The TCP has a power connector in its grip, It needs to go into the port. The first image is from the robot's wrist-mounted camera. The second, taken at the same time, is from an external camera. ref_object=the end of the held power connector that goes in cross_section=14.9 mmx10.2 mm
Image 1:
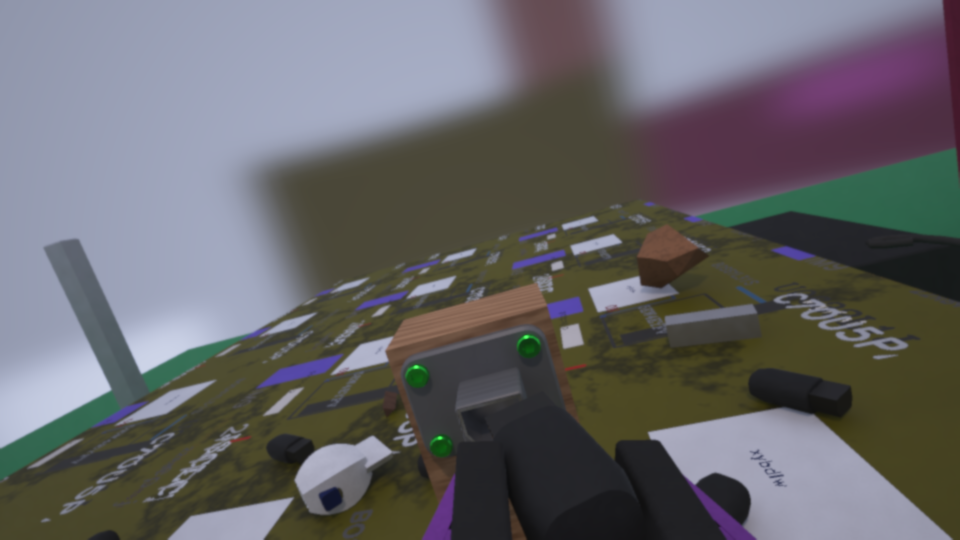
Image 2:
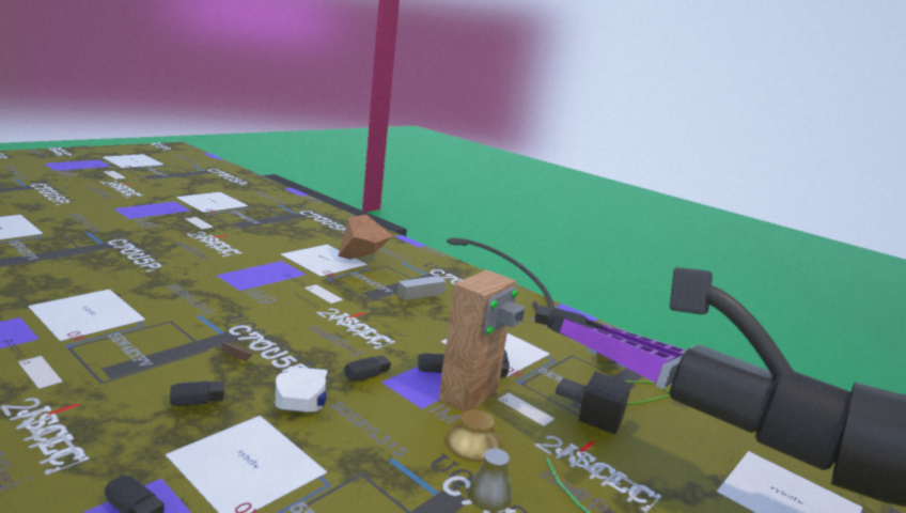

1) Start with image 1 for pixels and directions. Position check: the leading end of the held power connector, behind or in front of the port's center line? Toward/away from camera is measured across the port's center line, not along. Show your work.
Image 1: tip at (521, 422), port at (494, 423)
Image 2: tip at (537, 314), port at (519, 317)
Let g be the gap along the axis, d the offset away from image 1's camera, and s the offset to the right in image 1
s ≈ 6.5 mm
In image 1 it looks 0.0 mm out along the axis: 0.5 g + 0.87 d - 0.04 s = 0.0
In image 2 it looks 12.9 mm out along the axis: 0.92 g + 0.1 d + 0.38 s = 12.9
Solving: g = 12.1 mm, d = -6.6 mm
Final answer: In front

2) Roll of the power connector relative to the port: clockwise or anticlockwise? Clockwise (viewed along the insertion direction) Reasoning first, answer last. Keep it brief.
Across its tip, its midline runs from (492, 436) to (549, 409)
Matched to the port, that would run from (491, 434) to (550, 411)
So it's rolled about 4° anticlockwise
Final answer: Anticlockwise

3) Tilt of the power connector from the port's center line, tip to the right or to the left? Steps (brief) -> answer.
Tip at (521, 422)
30 mm back along its center line: (570, 498)
If it were straight, that would be at (533, 516)
The difference has a component of 38.5 px to the right
At about 5.97 px/mm, that's 38.5 / 5.97 = 6.4 mm
Its back end leans asin(6.4 / 30) = 12° that way, so its tip points to the left
Final answer: Left

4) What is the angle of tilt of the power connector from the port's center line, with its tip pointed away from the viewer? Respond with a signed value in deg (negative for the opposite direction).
5

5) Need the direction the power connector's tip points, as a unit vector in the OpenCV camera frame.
[-0.19, -0.09, 0.98]

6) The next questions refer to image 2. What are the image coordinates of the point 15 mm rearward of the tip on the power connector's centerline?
(554, 318)

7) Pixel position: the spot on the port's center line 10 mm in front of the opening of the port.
(529, 321)

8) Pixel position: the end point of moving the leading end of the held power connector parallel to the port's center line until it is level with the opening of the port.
(524, 309)

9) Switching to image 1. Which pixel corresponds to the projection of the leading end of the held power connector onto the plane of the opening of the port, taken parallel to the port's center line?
(517, 398)

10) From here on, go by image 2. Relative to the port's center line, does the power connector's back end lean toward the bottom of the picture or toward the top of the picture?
Up

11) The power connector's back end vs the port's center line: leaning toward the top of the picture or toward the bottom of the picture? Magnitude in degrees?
Up, 8 degrees

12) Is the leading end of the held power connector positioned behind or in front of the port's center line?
Behind

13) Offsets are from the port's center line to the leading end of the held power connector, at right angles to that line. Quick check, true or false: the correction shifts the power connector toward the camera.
True
